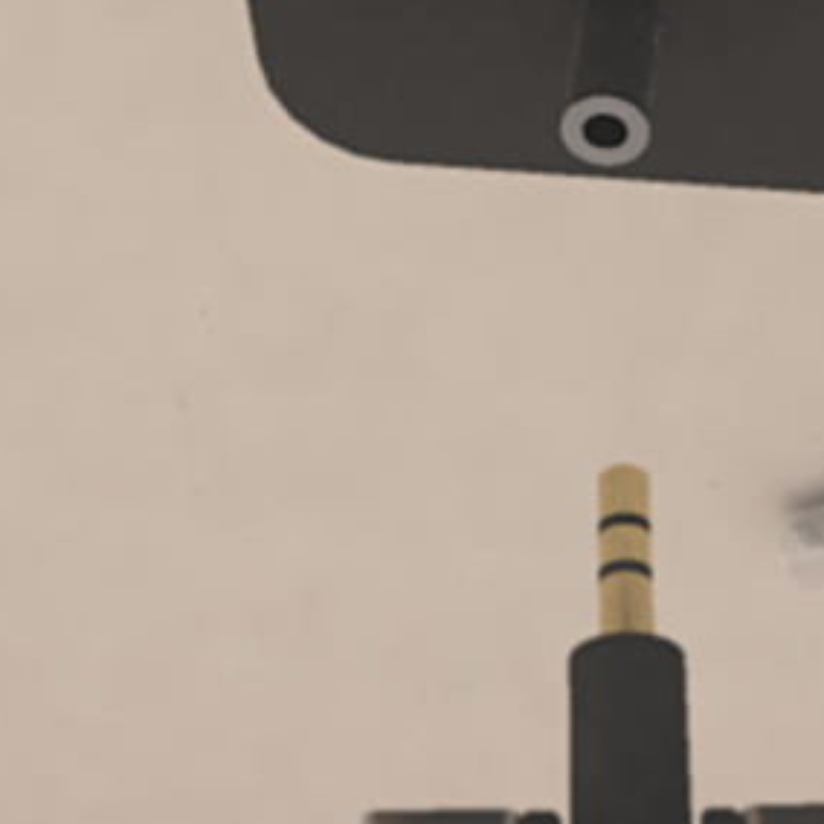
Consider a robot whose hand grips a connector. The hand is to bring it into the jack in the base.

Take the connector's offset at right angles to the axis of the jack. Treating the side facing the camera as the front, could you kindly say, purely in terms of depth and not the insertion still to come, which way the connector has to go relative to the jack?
Toward the back
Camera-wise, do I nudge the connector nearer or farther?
farther
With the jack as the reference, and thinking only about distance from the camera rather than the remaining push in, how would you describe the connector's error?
Closer to the camera than the target
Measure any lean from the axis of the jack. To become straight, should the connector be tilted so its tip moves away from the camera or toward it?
It should be tilted so its tip moves away from the camera.
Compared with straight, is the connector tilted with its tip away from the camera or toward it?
It's tilted with its tip toward the camera.
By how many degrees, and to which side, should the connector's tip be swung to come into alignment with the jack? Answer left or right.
6 degrees, right
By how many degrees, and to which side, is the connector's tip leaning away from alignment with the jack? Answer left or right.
6 degrees, left
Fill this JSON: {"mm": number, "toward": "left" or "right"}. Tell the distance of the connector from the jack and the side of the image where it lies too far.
{"mm": 4.2, "toward": "right"}
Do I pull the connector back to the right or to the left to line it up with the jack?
left
